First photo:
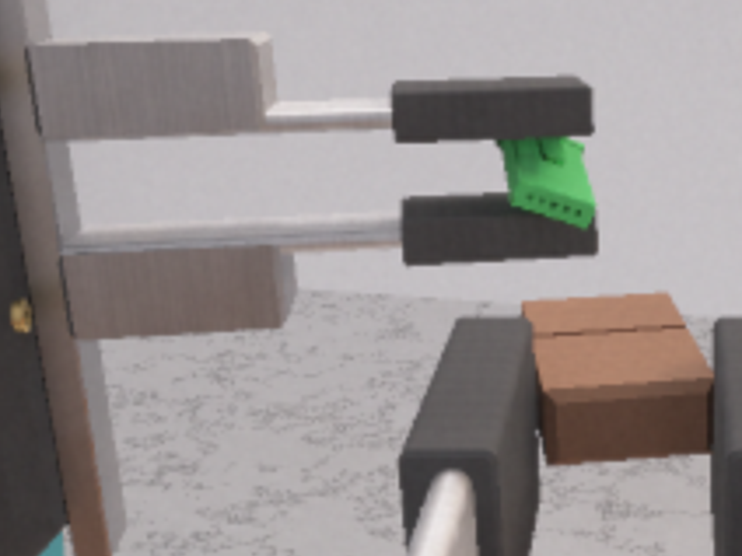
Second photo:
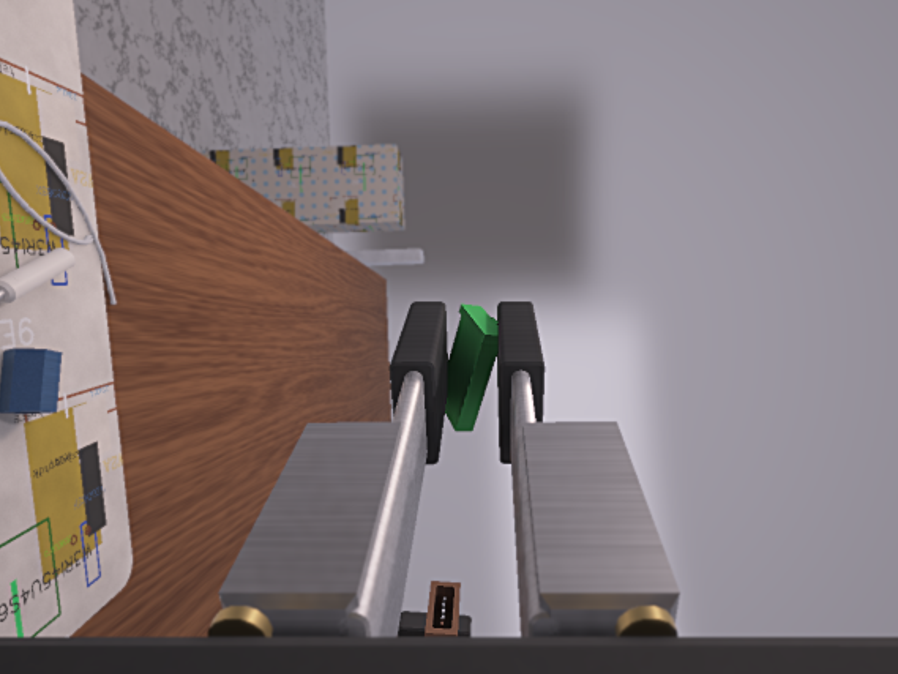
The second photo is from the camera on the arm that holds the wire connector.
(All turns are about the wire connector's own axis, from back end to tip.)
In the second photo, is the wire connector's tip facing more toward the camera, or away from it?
Away
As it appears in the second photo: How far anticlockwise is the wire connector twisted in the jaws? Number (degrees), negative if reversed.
23
